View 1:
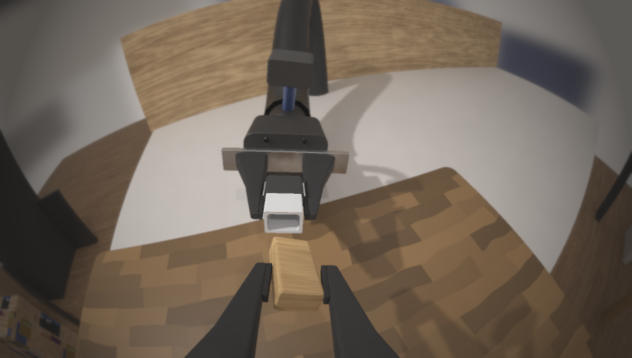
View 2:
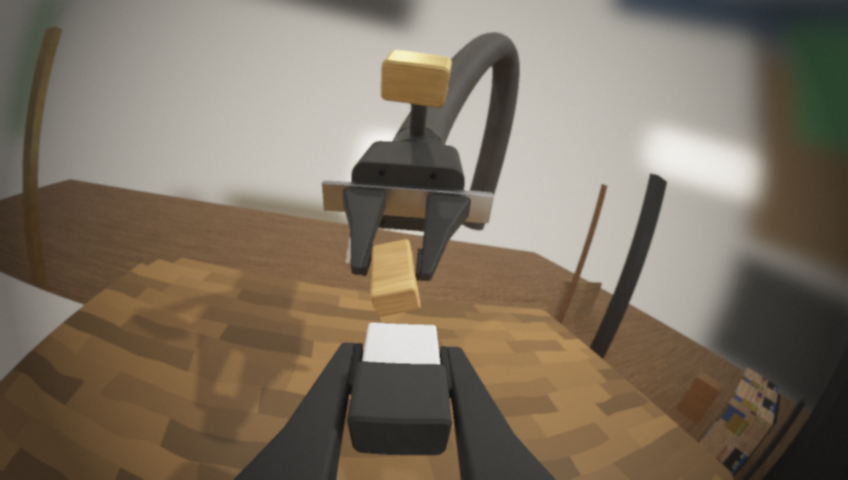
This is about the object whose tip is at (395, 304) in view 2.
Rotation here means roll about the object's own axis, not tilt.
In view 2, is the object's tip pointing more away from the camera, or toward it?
Toward

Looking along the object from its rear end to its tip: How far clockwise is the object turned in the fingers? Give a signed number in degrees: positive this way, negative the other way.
14

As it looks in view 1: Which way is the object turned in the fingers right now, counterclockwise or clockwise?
Clockwise

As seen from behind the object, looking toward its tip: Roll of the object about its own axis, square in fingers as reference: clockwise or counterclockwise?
Clockwise

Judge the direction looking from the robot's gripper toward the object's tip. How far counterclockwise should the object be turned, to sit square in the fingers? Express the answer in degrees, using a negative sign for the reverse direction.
14

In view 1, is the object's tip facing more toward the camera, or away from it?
Away
